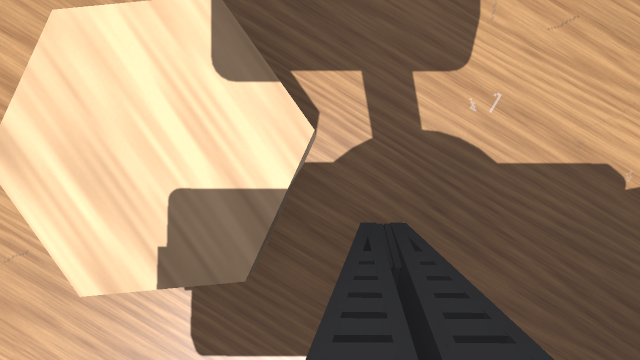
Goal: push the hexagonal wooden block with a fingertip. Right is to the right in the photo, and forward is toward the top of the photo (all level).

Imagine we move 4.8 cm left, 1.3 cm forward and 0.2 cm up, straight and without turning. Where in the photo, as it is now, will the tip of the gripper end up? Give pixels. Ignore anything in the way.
(214, 196)

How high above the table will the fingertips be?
0.9 cm

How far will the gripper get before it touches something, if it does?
About 2.2 cm

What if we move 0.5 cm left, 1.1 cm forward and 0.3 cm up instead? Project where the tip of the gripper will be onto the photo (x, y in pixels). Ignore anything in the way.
(364, 202)

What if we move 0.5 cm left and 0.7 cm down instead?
(361, 236)

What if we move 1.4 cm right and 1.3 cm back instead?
(429, 285)

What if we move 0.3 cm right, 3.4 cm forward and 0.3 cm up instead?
(394, 122)
